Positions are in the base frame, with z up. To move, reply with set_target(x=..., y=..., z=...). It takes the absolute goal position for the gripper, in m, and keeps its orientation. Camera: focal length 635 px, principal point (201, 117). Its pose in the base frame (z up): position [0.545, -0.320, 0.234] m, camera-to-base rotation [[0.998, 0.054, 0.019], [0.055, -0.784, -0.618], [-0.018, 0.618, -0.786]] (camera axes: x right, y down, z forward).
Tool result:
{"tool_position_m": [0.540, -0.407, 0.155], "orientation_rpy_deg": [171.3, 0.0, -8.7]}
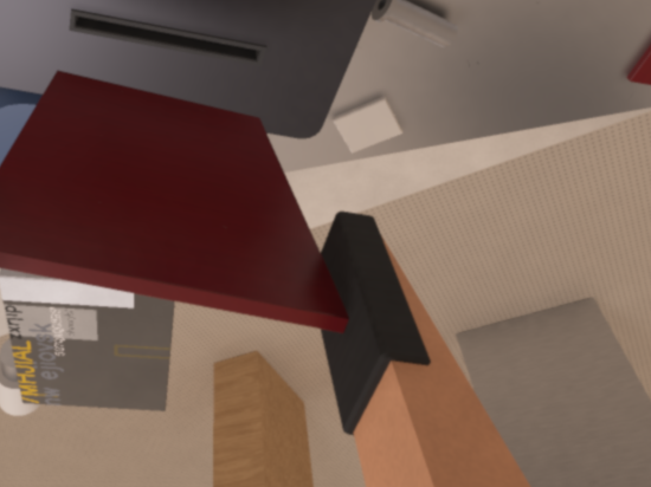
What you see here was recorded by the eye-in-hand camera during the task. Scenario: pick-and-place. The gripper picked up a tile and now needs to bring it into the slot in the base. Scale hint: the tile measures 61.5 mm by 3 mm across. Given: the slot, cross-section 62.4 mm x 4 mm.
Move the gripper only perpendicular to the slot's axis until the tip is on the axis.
set_target(x=0.541, y=-0.406, z=0.155)
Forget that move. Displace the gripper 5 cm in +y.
set_target(x=0.540, y=-0.357, z=0.155)
